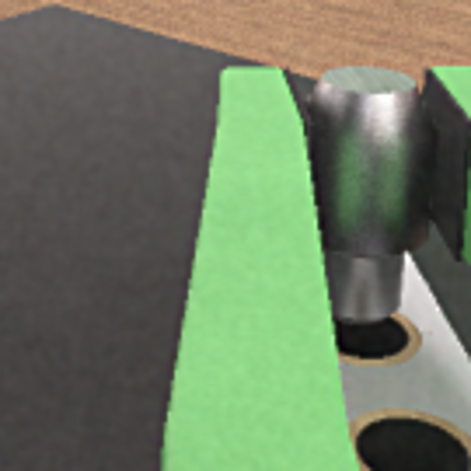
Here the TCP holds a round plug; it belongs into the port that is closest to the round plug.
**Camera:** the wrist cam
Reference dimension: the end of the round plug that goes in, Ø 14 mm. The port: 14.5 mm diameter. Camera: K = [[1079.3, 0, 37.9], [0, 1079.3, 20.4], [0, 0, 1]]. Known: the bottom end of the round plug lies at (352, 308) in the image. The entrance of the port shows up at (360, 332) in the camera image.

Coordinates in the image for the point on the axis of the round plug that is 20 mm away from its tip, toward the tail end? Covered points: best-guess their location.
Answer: (360, 188)

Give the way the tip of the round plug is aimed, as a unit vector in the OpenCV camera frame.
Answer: [0.01, 0.97, 0.25]

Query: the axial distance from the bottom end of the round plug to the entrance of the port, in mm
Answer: 4

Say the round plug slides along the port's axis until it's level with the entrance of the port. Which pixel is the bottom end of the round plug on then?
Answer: (351, 331)

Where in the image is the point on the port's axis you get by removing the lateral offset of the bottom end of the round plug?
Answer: (361, 308)

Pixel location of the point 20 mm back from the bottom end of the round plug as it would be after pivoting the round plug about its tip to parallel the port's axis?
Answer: (359, 191)

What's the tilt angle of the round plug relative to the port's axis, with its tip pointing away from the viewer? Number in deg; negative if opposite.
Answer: -3

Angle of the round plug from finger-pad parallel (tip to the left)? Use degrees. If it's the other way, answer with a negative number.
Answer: +1

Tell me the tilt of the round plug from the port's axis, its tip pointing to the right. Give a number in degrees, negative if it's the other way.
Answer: -1
